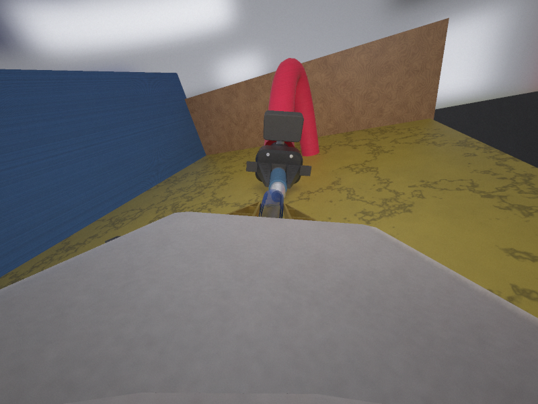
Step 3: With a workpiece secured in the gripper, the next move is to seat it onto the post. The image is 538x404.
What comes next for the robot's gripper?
Swing the workpiece's back end 2.0 deg right, pivoting on its leading end. Move the workpiece 4.1 mm right and 0.5 mm toward the camera. Then guide it straight on.
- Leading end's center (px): [273, 198]
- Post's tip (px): [277, 196]
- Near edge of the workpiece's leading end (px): [273, 189]
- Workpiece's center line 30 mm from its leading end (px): [271, 212]
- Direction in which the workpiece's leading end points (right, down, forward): [0.09, -0.42, 0.90]
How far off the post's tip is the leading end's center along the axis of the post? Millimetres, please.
Can't tell exactly from this far: roughly 0 to 13 mm. A closer look would help.
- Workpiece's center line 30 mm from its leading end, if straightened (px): [272, 212]
